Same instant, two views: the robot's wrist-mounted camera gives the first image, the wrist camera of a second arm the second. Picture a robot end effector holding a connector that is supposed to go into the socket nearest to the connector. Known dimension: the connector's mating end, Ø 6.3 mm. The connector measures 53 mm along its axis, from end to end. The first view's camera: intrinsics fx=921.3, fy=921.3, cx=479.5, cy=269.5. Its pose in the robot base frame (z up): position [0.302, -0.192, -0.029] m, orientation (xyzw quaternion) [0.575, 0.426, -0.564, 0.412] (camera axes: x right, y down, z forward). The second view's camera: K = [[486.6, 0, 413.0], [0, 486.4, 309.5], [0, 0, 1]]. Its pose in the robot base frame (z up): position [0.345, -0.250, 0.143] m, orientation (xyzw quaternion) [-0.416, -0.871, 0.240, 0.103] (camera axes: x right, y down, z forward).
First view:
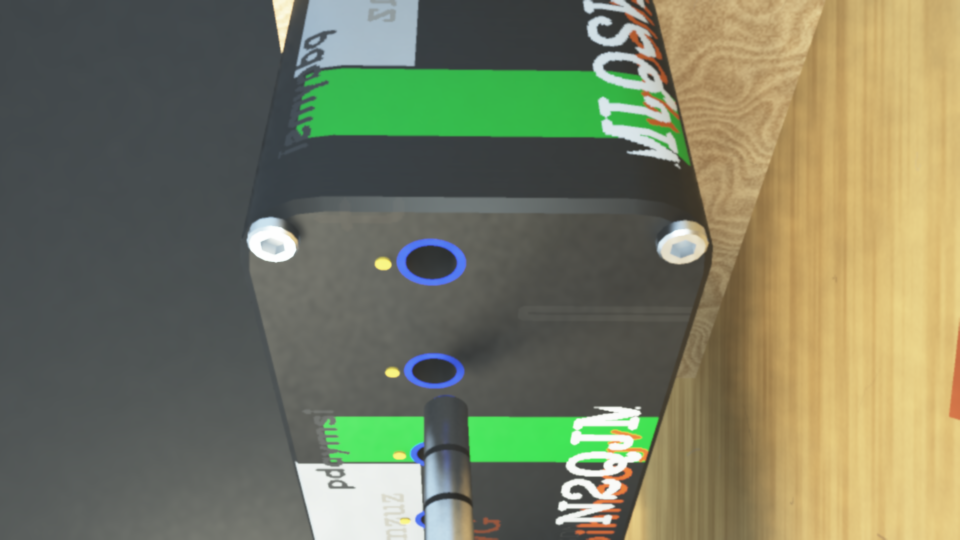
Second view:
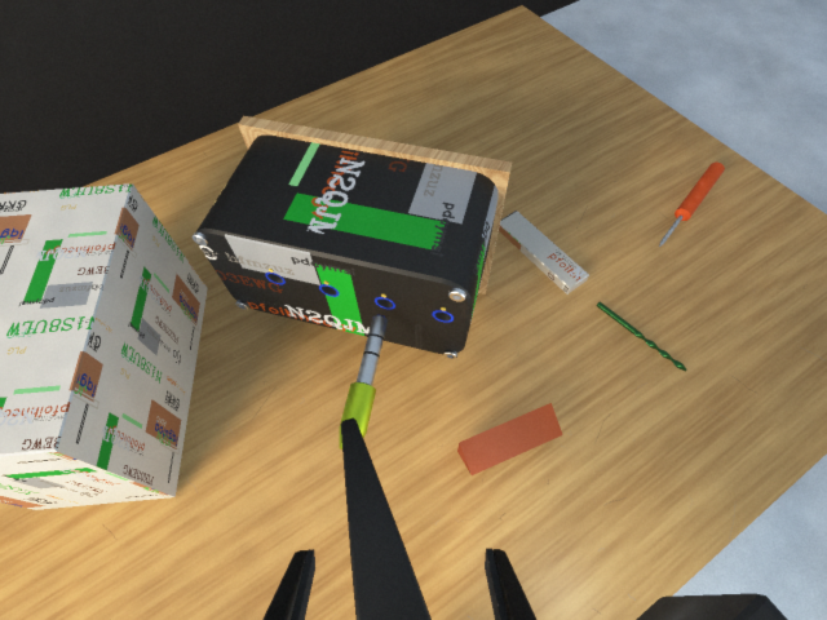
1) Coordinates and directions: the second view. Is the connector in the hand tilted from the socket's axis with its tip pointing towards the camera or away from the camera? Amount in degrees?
1° towards

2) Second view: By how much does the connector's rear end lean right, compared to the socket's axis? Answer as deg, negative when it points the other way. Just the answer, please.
5

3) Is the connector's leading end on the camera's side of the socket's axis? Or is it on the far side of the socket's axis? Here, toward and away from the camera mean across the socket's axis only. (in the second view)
Far side
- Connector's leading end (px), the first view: [445, 404]
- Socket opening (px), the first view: [434, 371]
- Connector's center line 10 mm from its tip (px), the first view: [447, 463]
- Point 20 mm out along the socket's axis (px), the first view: [431, 494]
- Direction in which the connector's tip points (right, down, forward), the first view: [-0.05, -0.70, 0.72]
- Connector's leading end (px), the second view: [380, 317]
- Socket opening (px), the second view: [385, 303]
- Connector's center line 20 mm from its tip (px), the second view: [369, 363]
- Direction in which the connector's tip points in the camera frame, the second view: [0.19, -0.87, 0.46]
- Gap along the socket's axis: 6 mm
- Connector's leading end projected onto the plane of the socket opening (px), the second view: [385, 305]
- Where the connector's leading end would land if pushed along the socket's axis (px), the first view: [446, 371]
